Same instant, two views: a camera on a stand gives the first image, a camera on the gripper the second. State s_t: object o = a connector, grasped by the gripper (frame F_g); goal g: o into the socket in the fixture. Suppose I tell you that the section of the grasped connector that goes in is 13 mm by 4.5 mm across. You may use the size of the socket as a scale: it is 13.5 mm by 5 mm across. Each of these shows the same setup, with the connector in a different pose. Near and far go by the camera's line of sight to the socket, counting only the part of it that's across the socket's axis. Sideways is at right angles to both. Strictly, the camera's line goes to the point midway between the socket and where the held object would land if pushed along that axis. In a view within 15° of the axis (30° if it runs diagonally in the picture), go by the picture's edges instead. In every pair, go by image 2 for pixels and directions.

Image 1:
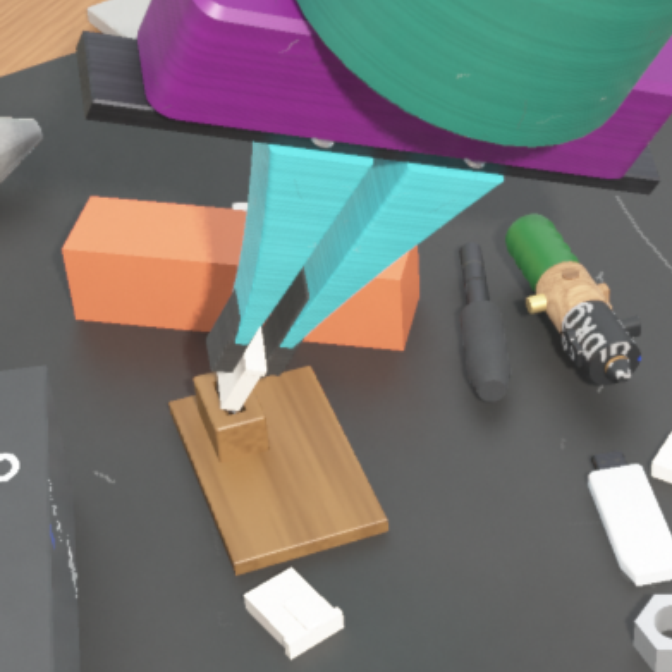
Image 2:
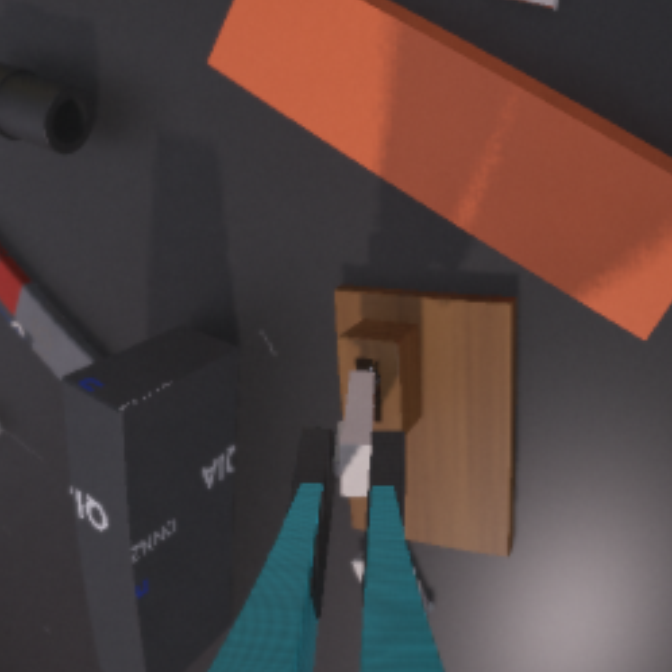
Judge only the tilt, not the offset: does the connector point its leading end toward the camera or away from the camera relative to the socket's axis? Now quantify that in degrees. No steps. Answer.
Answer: 0 deg

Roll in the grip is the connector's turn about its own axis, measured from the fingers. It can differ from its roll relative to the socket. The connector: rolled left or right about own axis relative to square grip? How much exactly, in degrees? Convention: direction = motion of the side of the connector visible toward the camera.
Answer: Right, 3 deg

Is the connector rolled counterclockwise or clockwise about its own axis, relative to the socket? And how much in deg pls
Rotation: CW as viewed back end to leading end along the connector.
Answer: Clockwise, 9 deg

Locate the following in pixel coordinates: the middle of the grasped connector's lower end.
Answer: [362, 395]

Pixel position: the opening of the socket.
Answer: [368, 390]

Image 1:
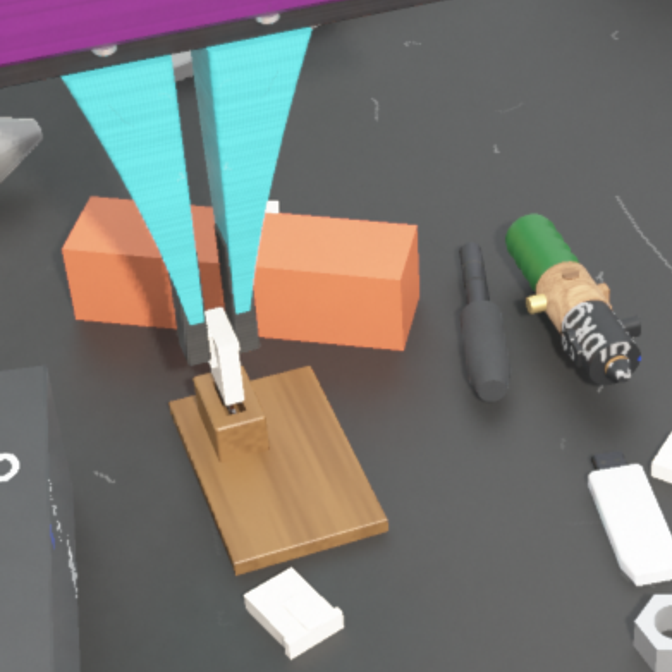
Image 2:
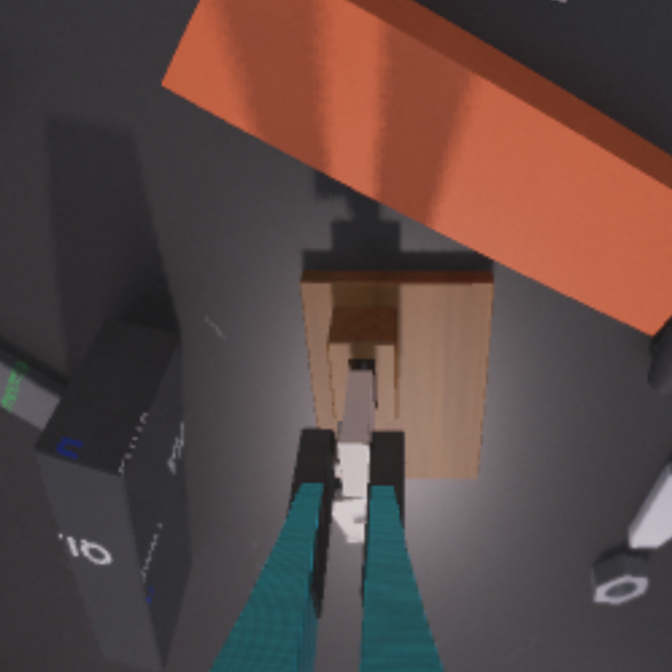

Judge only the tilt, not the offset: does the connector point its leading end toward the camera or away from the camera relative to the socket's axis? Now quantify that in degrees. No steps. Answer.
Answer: 0 deg

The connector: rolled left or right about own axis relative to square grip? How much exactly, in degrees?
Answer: 0 deg

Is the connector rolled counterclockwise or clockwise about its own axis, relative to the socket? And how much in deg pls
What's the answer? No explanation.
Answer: 0 deg

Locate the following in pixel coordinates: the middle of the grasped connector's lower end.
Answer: [362, 395]

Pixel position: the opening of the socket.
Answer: [363, 384]

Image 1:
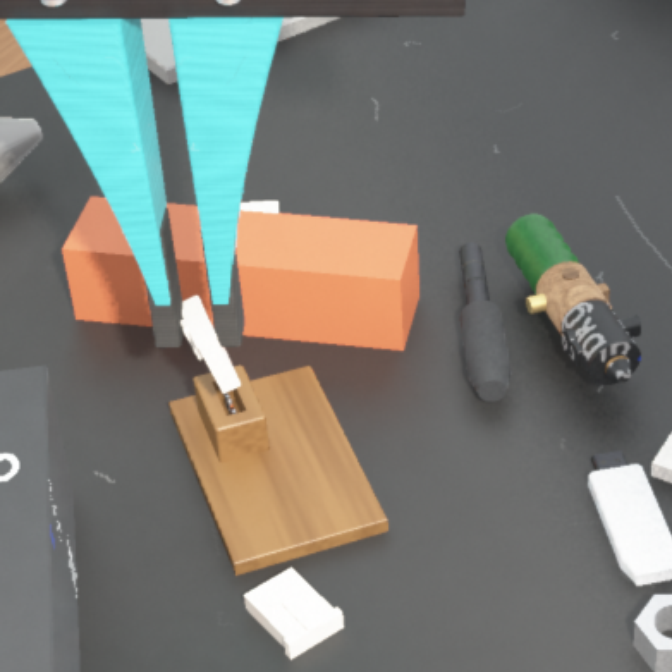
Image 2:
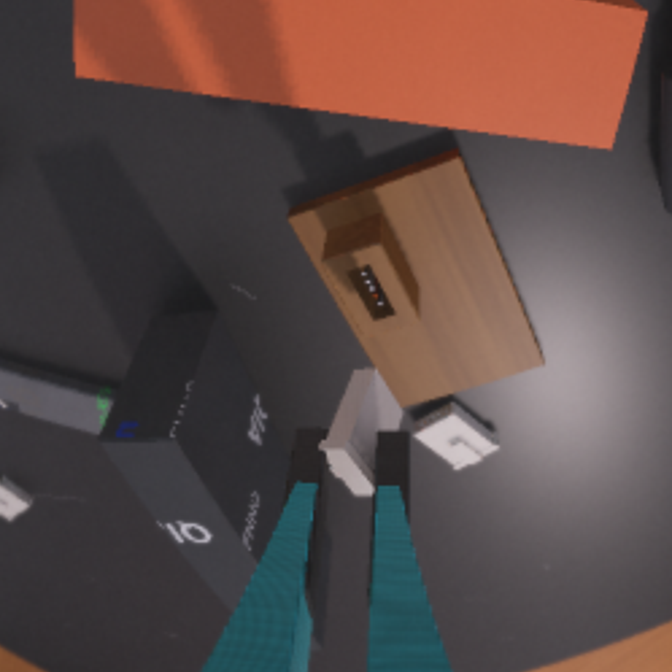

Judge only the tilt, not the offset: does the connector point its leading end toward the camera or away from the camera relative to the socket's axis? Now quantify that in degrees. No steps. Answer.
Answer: Toward, 7 deg

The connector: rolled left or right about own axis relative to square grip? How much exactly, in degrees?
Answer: Left, 22 deg

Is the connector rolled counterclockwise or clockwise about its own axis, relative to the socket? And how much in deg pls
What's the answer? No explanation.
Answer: 0 deg

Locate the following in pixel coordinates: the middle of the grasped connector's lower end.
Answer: [379, 390]

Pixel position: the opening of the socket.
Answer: [371, 293]

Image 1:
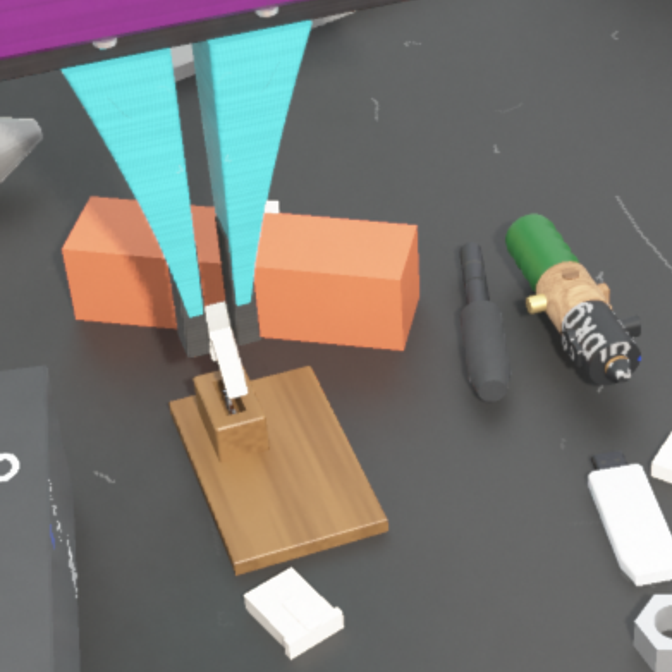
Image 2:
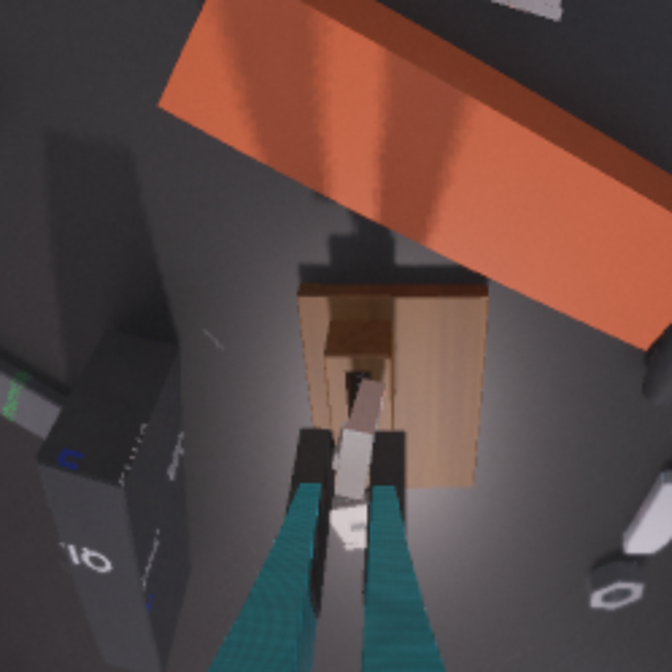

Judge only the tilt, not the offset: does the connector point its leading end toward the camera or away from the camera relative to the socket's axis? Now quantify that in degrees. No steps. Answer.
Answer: Away, 13 deg

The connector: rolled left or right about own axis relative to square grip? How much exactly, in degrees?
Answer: Right, 9 deg

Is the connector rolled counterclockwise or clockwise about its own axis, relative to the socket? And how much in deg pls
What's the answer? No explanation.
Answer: Clockwise, 9 deg

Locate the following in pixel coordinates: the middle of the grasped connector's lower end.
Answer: [369, 408]

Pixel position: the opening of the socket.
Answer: [359, 396]

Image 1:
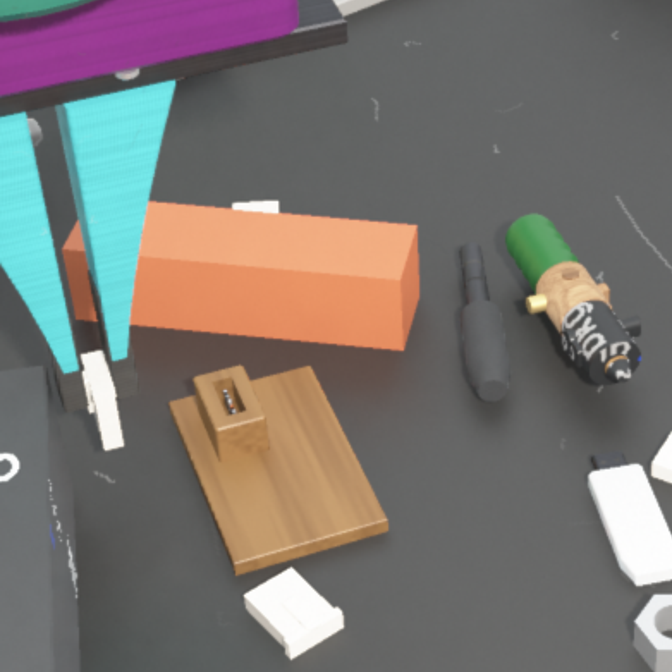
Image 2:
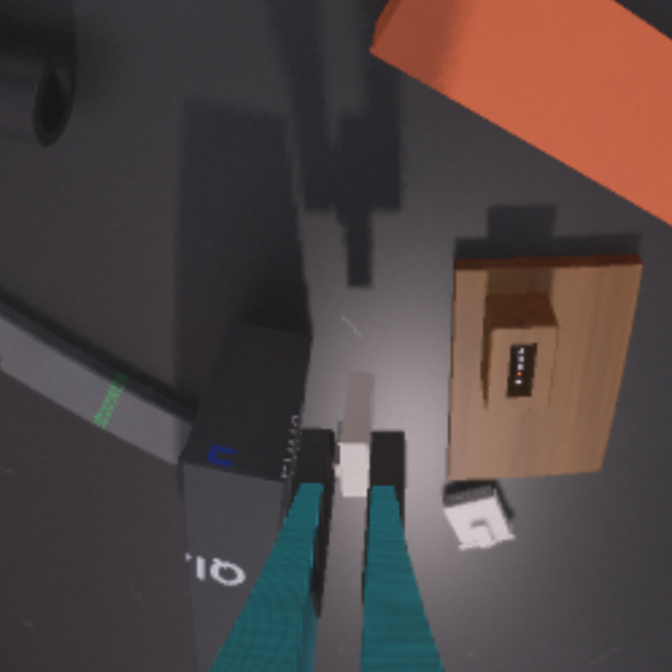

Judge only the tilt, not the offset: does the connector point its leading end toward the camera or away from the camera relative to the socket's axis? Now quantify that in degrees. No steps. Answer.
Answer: Toward, 2 deg

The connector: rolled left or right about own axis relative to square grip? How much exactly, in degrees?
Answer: Right, 2 deg

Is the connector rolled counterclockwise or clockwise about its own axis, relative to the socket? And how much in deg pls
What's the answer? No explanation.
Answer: Clockwise, 2 deg

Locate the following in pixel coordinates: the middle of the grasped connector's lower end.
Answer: [361, 395]

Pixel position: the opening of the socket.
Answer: [521, 371]
